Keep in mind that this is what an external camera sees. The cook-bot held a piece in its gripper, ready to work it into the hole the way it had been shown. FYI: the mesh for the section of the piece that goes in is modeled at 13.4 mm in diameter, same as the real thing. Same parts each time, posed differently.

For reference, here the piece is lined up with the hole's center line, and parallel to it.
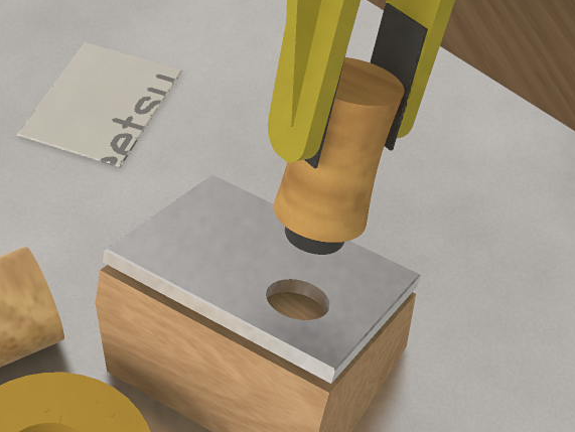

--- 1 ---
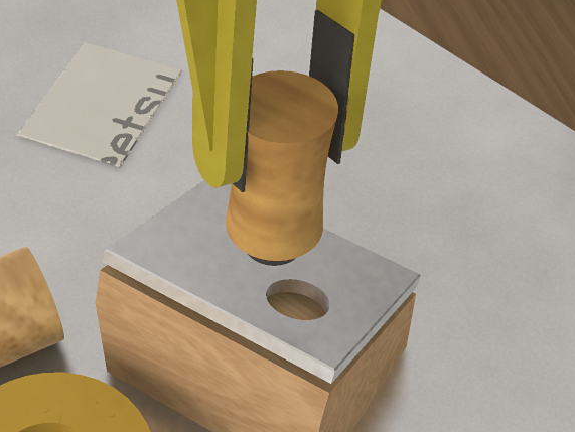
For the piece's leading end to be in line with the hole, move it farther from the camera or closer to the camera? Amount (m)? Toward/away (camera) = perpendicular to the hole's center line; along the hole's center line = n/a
0.008 m farther

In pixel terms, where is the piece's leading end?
[272, 242]

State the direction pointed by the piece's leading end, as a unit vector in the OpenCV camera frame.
[-0.04, 0.69, 0.72]

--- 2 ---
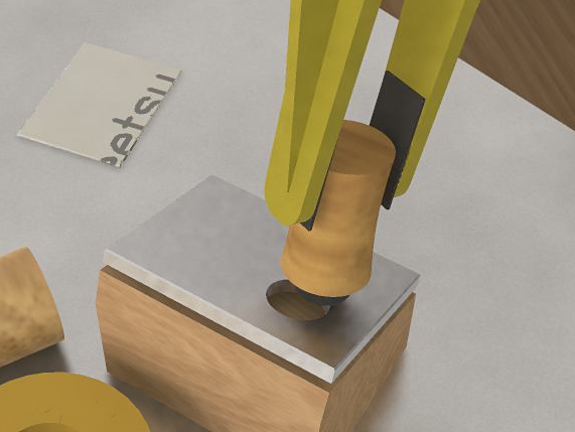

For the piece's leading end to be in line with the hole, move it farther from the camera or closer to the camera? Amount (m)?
0.004 m closer

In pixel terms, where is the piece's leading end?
[322, 287]

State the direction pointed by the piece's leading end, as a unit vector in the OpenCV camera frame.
[-0.10, 0.80, 0.59]

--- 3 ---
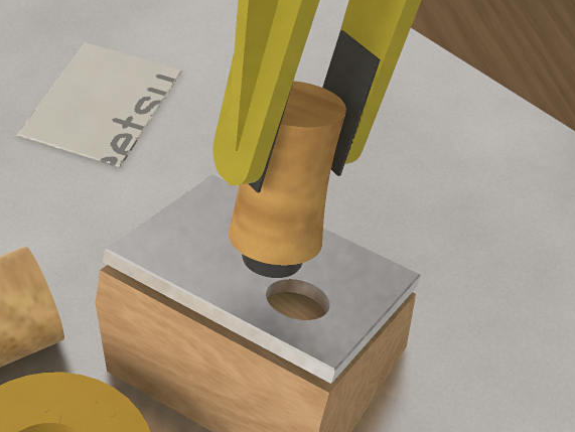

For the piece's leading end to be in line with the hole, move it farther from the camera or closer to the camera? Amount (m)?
0.003 m farther

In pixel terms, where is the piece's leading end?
[271, 261]

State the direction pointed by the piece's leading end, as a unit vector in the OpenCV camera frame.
[-0.12, 0.85, 0.51]

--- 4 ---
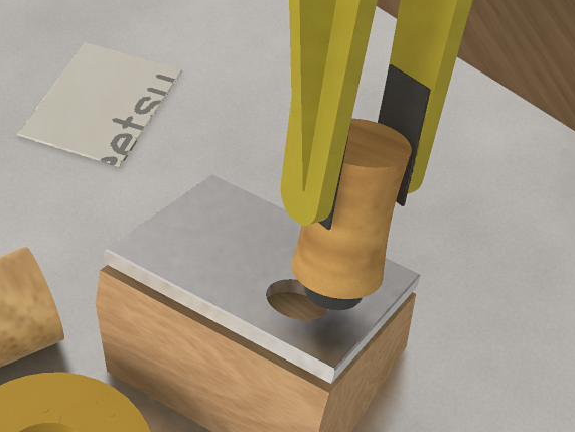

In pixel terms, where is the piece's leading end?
[332, 292]

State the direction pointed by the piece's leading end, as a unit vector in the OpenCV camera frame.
[-0.12, 0.84, 0.52]

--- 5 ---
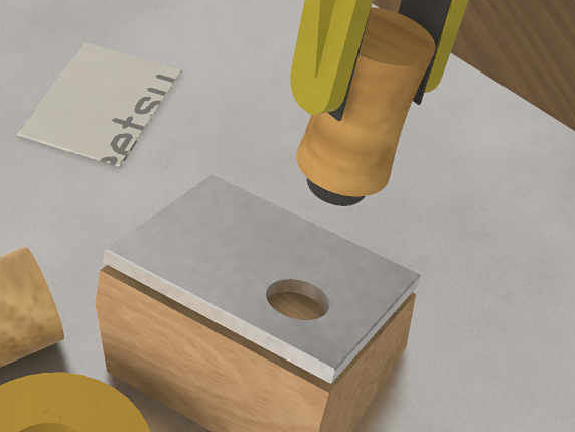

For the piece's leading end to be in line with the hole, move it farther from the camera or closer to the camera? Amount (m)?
0.004 m closer

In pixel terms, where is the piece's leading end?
[336, 186]

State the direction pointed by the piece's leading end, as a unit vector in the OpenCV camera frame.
[-0.20, 0.75, 0.62]
